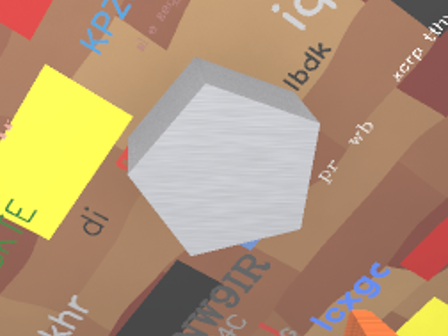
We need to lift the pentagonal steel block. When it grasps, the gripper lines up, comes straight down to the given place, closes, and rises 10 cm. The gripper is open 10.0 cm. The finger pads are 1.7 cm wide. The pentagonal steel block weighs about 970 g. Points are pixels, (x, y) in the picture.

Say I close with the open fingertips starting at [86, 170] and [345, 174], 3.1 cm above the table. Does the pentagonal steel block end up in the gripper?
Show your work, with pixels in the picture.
Way in: clear.
The fingers overlap it by 0.4 cm from their tips.
Width at the pads: 6.9 cm
Once gripped, the pads press on it head-on.
Weight: about 970 g
Center of mass: [221, 157], 0.2 cm horizontally from the middle of where it's gripped
The pads can hold that.
Answer: Yes
